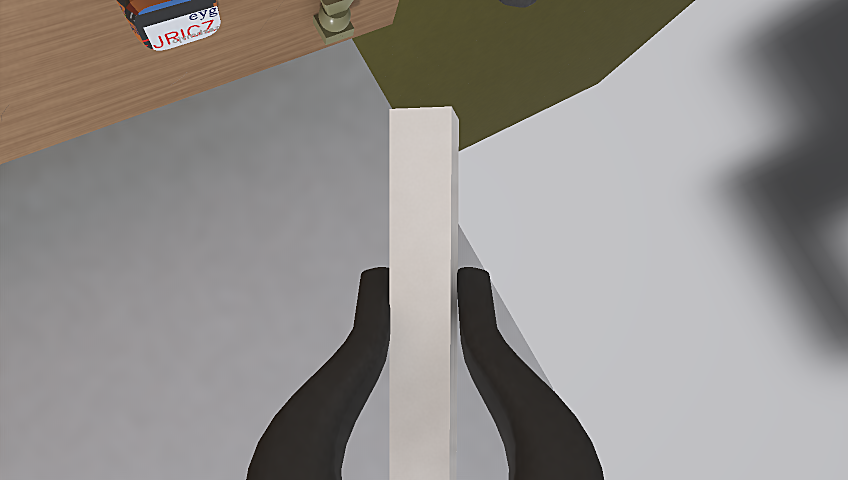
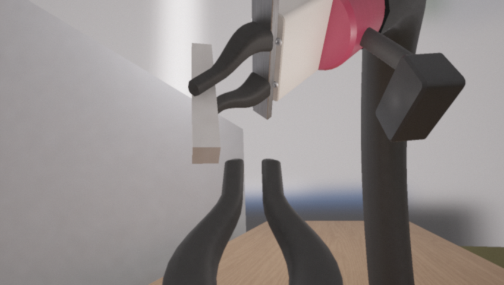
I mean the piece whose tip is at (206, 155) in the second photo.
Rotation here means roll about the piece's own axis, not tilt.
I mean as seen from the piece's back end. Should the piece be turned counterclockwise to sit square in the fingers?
no
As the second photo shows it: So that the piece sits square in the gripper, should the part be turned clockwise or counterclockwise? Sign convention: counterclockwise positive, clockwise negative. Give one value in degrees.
+11
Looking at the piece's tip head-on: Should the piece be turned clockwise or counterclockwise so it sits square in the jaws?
counterclockwise
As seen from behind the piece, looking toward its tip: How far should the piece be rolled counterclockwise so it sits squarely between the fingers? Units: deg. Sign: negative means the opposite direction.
-11
